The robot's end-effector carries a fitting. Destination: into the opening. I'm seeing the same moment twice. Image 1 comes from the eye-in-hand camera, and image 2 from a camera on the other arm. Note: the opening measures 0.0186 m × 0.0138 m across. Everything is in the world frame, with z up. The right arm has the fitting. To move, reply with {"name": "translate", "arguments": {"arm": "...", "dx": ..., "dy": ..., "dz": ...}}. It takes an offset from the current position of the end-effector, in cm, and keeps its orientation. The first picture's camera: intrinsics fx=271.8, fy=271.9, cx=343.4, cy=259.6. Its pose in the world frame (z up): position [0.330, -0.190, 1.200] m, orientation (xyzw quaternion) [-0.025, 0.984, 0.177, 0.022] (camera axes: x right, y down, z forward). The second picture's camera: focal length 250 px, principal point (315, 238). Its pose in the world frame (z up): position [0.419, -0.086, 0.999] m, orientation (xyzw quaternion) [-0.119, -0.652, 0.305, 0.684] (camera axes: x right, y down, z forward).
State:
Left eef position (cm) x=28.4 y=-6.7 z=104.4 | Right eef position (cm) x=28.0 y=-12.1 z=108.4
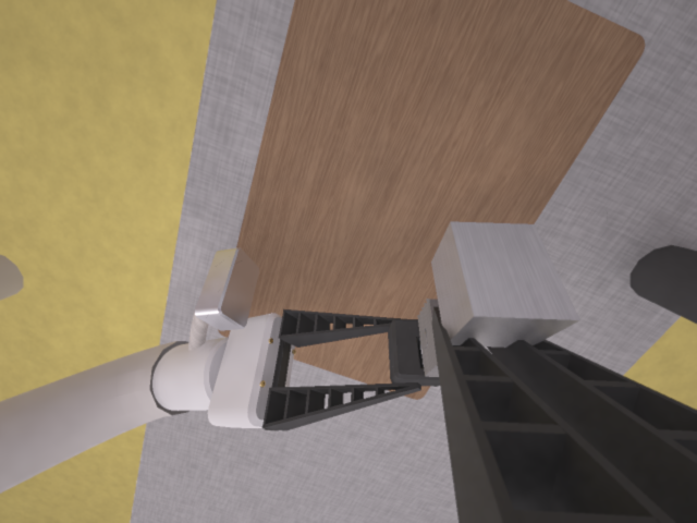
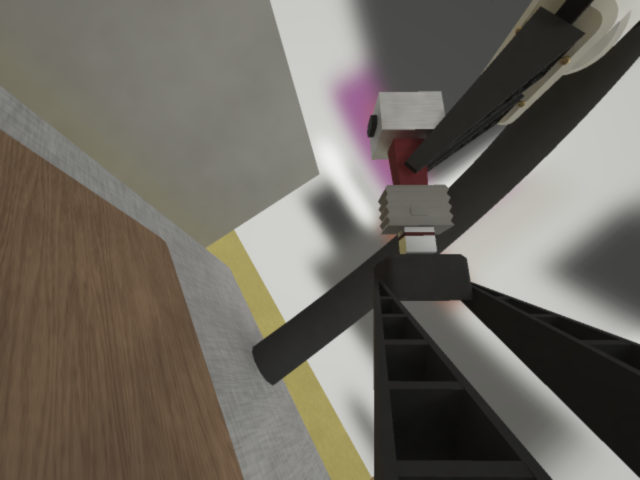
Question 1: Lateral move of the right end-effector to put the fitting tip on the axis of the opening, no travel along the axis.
{"name": "translate", "arguments": {"arm": "right", "dx": -0.1, "dy": 0.0, "dz": 0.0}}
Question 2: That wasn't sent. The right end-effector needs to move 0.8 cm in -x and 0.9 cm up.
{"name": "translate", "arguments": {"arm": "right", "dx": -0.8, "dy": 0.0, "dz": 0.9}}
